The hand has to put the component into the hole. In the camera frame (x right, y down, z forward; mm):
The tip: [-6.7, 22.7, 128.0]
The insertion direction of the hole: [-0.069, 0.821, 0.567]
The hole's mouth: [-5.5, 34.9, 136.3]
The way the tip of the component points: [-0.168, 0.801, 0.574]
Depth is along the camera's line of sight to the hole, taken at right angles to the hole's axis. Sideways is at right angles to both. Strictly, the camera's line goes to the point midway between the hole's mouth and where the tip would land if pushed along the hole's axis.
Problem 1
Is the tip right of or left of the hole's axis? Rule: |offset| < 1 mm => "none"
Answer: left
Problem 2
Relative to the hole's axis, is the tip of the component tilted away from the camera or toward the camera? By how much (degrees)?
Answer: away, 1 deg
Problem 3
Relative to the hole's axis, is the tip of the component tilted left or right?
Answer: left
